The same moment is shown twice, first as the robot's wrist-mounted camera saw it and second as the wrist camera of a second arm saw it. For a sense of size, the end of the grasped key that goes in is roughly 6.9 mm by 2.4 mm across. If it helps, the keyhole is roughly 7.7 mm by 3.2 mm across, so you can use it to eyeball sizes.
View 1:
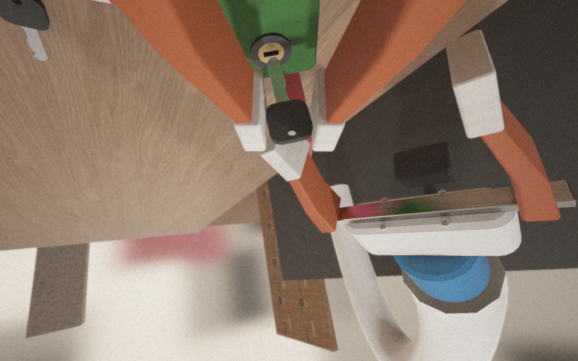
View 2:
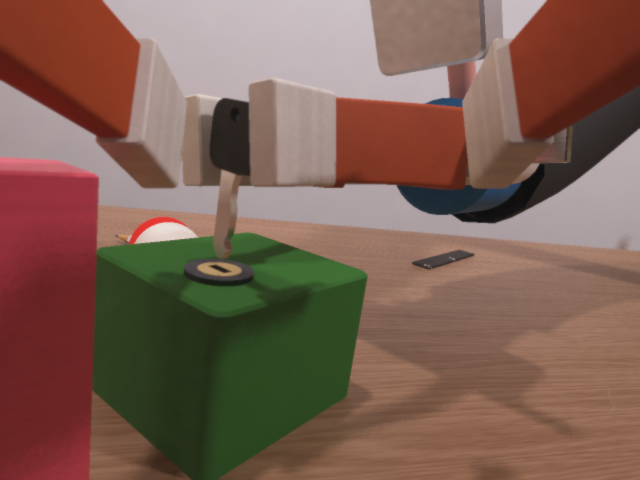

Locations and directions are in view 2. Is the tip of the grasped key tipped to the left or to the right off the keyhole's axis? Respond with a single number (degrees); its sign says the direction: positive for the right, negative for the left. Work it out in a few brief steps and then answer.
Tip at (221,257)
30 mm back along its center line: (234,156)
If it were straight, that would be at (231,155)
The difference has a component of 2.8 px to the right
At about 3.64 px/mm, that's 2.8 / 3.64 = 0.8 mm
Its rear end leans asin(0.8 / 30) = 2° that way, so its tip points to the left
Answer: -2
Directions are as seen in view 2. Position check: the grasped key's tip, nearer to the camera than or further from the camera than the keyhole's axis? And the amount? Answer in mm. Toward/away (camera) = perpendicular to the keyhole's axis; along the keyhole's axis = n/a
0.1 mm nearer
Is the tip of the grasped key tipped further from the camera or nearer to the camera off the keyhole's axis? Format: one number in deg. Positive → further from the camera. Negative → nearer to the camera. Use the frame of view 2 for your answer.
3
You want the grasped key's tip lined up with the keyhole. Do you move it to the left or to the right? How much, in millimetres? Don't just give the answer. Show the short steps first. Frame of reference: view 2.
Tip at (221,257), keyhole at (219,268)
Gap along the axis ≈ 3.7 mm
Pushed straight in, it lands at (220,269)
Its miss has a component of 1.0 px to the right
Scale that way ≈ 3.42 px/mm
Offset = 1.0 / 3.42 = 0.3 mm
Answer: 0.3 mm left
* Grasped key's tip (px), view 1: (272,59)
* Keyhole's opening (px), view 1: (271,53)
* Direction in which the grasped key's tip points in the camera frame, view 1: [-0.22, -0.93, 0.28]
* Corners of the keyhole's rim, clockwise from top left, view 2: (207,266), (215,264), (232,271), (224,273)
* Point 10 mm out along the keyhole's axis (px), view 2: (222,236)
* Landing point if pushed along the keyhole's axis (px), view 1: (271,53)
